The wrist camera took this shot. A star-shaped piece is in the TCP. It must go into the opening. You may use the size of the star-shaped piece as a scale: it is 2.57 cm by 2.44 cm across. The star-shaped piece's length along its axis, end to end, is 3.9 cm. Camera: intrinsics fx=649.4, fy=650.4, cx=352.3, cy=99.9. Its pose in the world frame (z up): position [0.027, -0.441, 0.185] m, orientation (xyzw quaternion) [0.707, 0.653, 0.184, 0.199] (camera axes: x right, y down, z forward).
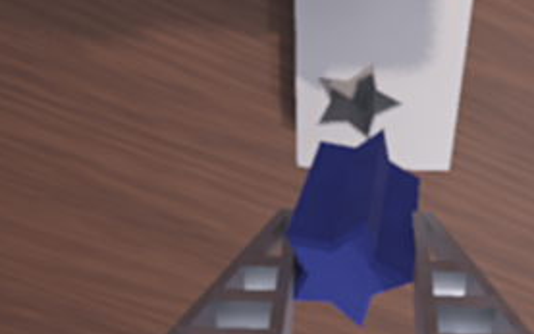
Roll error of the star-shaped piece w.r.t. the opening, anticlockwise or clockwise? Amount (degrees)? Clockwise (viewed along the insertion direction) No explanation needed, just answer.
Anticlockwise, 1 degree
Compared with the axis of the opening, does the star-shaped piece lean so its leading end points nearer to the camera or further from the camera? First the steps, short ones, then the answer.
If it were straight, the star-shaped piece would be seen about 38° from end-on
It's seen about 32° from end-on
Its rear end leans 38 - 32 = 6° nearer to the camera, so its leading end points further from the camera
Final answer: Further
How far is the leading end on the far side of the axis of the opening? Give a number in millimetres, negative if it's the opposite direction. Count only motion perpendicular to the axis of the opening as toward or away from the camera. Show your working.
Leading end at (364, 170), opening at (355, 102)
Gap along the axis ≈ 40.6 mm
Pushed straight in, it lands at (362, 86)
Its miss has a component of 15.9 px nearer to the camera
Scale that way ≈ 2.88 px/mm
Offset = 15.9 / 2.88 = 5.5 mm
Final answer: -5.5
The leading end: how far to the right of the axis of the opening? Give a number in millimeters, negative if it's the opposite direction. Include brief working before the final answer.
Leading end at (364, 170), opening at (355, 102)
Gap along the axis ≈ 40.6 mm
Pushed straight in, it lands at (362, 86)
Its miss has a component of 7.8 px to the right
Scale that way ≈ 3.35 px/mm
Offset = 7.8 / 3.35 = 2.3 mm
Final answer: 2.3
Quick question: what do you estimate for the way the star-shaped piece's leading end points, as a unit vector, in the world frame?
[0.12, 0.12, -0.99]
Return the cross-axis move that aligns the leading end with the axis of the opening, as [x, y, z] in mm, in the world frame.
[5.4, -2.7, 0.0]
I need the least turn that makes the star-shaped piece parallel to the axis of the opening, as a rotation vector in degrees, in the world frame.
[-7, 7, 0]
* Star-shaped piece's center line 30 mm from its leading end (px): (347, 247)
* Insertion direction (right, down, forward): [0.00, -0.52, 0.85]
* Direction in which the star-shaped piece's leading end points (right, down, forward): [0.13, -0.42, 0.90]
